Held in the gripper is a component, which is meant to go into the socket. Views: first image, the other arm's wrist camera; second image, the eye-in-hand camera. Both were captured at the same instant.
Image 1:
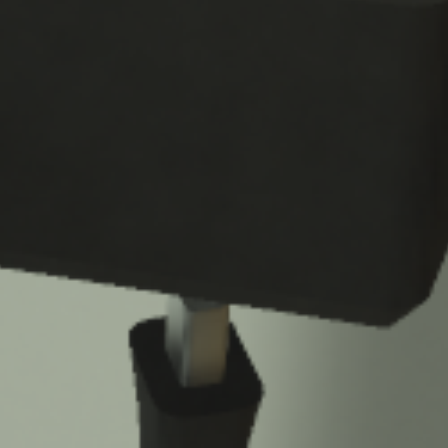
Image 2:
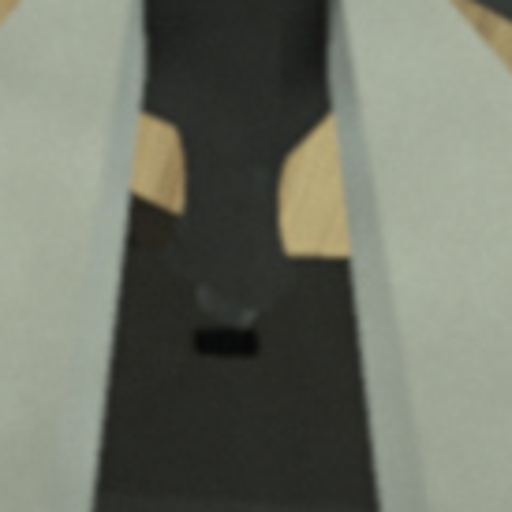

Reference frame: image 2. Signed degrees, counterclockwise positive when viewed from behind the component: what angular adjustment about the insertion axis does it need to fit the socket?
+32
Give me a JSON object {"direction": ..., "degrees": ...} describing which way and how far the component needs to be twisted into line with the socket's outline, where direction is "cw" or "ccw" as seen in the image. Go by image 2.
{"direction": "ccw", "degrees": 32}
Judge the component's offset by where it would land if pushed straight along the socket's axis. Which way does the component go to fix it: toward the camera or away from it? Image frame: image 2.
Away from the camera, 2 mm.
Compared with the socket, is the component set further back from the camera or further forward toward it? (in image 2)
Further forward
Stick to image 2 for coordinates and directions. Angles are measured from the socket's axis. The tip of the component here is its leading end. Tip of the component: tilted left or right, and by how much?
Left by 2°
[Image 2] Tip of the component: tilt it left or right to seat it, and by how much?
Right by 2°
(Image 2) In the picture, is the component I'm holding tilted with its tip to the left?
Yes
